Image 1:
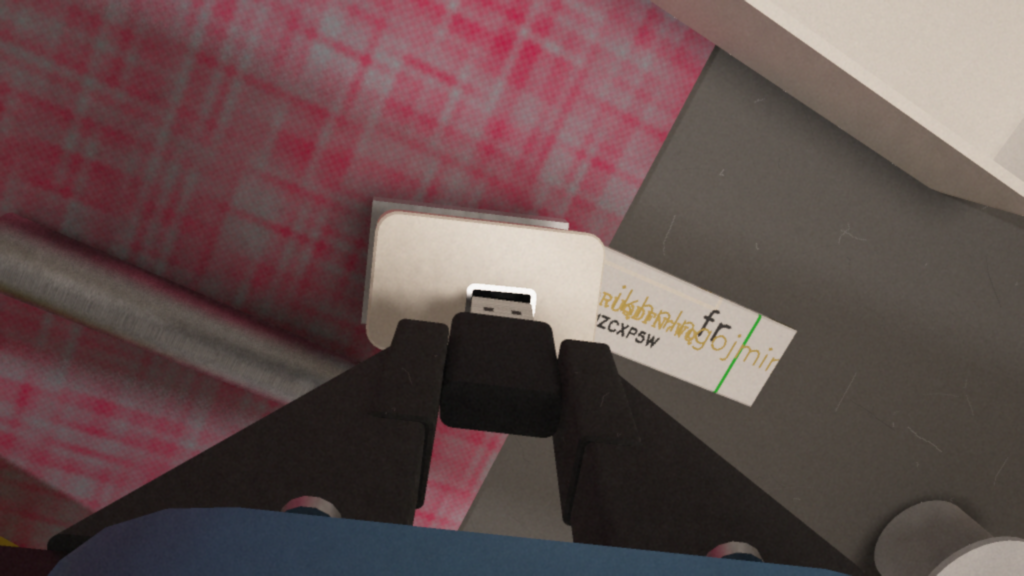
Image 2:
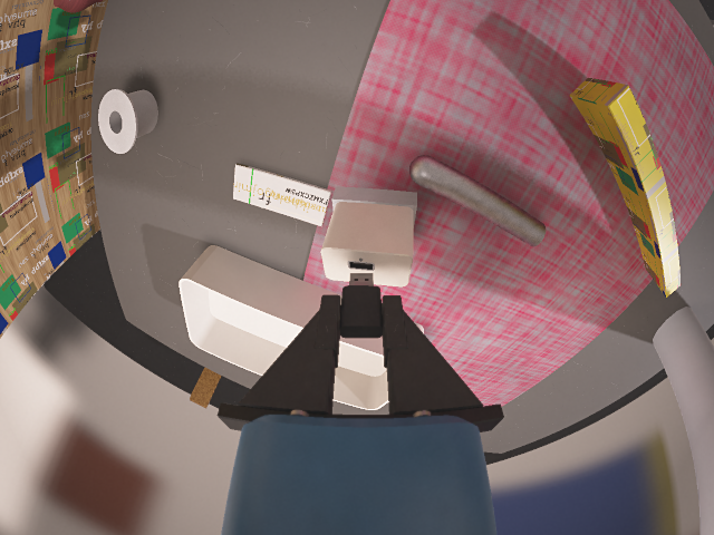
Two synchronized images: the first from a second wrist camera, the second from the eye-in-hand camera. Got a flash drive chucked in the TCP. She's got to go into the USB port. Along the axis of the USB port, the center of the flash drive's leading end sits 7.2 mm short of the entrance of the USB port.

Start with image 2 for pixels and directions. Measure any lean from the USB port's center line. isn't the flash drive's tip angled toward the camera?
no
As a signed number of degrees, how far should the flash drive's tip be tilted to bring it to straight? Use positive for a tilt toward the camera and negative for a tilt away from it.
+16°
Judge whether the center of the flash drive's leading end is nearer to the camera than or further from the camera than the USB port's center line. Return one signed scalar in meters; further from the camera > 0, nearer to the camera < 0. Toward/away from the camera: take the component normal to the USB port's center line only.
-0.0006
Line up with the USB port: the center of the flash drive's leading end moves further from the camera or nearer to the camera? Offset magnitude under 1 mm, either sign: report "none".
none
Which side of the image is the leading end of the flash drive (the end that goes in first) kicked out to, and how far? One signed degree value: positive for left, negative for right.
6°
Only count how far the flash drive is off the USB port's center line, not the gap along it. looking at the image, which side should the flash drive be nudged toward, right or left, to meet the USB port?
left
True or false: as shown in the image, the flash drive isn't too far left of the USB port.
True
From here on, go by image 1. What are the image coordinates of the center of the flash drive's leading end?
[500, 310]
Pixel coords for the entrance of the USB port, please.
[500, 303]
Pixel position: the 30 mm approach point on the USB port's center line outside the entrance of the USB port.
[530, 329]
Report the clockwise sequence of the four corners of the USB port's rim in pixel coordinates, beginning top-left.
[472, 288], [531, 294], [528, 318], [469, 313]
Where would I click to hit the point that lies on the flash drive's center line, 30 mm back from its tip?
[500, 383]
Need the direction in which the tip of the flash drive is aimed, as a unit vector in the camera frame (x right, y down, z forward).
[-0.01, -0.36, 0.93]
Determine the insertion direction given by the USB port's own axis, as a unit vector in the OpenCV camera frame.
[-0.18, -0.12, 0.98]
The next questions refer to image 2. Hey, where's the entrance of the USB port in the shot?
[361, 265]
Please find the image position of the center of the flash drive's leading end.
[361, 276]
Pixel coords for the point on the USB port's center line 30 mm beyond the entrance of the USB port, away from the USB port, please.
[352, 314]
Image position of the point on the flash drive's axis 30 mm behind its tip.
[361, 318]
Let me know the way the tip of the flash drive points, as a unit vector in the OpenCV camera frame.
[0.01, -0.60, 0.80]
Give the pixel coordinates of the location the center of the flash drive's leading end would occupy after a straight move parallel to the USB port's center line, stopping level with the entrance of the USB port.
[363, 265]
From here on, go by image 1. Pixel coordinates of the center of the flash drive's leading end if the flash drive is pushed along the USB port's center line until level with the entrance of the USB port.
[495, 304]
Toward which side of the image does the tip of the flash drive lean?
Right
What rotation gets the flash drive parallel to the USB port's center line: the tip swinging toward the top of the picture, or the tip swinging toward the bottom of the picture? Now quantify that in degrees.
down, 14 deg
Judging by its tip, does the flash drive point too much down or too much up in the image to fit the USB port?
up
